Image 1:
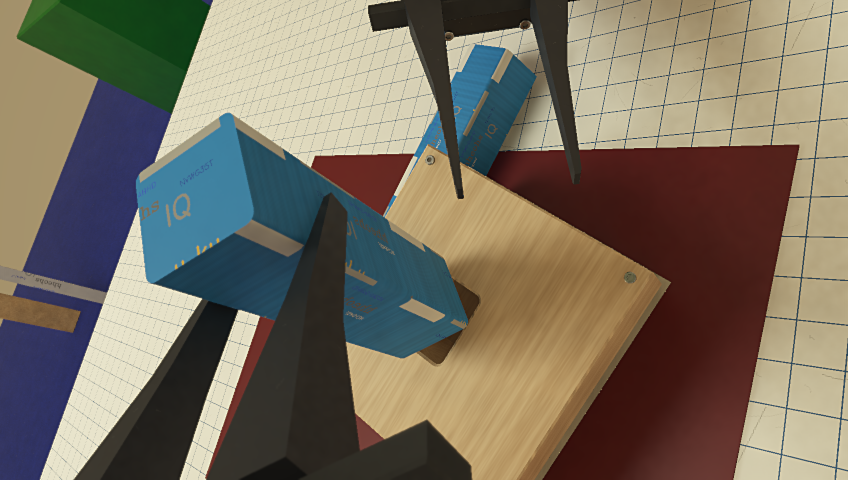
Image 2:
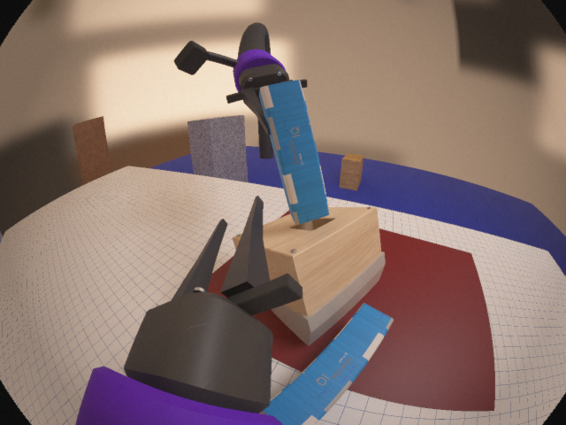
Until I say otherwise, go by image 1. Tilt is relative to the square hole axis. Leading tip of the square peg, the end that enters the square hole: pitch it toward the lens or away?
Away
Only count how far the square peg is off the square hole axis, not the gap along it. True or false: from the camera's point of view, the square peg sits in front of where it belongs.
True
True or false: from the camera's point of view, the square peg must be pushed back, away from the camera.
True
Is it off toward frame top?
Yes
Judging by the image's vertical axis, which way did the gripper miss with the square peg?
Up
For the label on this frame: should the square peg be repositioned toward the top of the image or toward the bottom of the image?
Bottom
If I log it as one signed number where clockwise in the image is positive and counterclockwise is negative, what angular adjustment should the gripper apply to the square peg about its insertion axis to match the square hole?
-31°
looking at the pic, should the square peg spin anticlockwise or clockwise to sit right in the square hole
anticlockwise
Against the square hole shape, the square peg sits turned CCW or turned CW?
CW
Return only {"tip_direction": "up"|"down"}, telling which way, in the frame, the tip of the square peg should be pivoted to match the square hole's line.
{"tip_direction": "up"}
